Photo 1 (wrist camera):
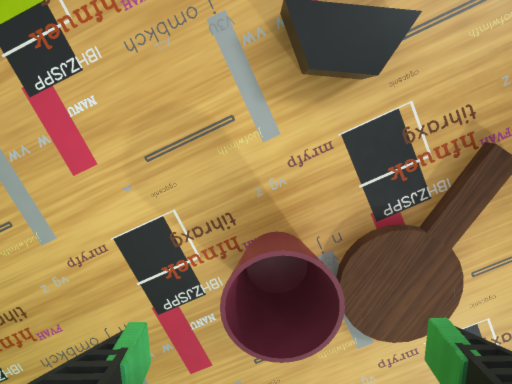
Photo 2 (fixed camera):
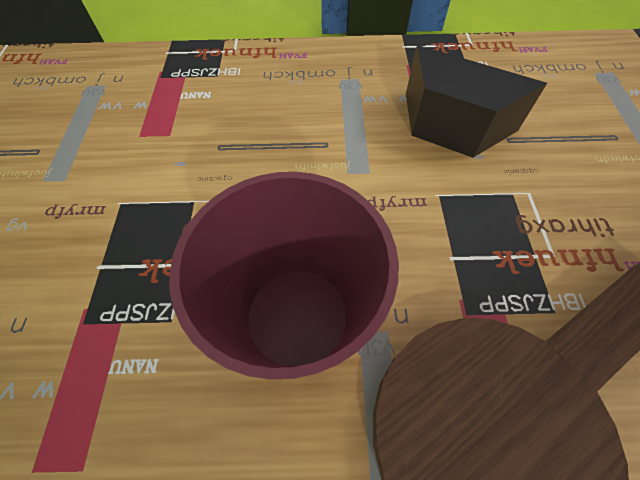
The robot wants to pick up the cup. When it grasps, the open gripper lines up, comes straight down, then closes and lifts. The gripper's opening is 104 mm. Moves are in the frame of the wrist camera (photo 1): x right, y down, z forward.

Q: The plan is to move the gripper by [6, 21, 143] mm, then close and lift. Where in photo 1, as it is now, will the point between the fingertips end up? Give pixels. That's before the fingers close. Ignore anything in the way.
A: [279, 291]

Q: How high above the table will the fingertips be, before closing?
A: 37 mm

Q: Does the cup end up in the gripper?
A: Yes
